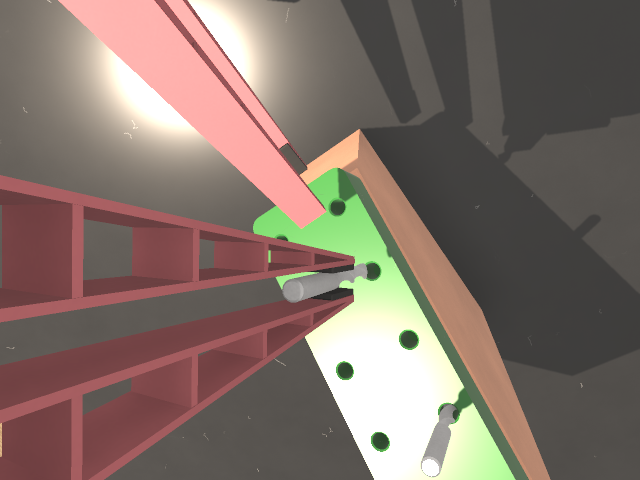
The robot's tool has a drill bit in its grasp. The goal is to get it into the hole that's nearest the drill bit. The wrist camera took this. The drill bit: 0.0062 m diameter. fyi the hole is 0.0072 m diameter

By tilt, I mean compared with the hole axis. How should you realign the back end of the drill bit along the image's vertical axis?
Tilt it up
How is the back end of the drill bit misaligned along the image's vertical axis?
Tilted down
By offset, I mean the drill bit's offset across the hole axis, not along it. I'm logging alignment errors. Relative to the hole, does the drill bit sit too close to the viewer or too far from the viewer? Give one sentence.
It sits too close to the viewer.
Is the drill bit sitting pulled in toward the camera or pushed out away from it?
Pulled in toward the camera, 2 mm.
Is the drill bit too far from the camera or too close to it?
Too close to the camera, by 2 mm.
